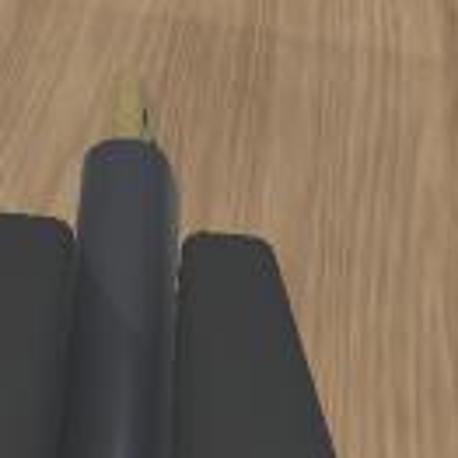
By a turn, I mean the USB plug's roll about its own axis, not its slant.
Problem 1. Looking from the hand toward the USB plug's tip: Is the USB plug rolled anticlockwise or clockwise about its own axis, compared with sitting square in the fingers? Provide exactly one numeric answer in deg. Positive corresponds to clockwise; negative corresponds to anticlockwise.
-15
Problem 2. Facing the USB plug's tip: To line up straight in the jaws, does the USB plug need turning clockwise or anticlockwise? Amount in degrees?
anticlockwise, 15°
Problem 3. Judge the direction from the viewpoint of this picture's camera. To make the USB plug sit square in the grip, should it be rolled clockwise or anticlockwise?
clockwise
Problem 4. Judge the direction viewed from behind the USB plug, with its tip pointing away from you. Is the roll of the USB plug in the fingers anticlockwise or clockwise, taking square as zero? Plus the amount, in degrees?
anticlockwise, 15°
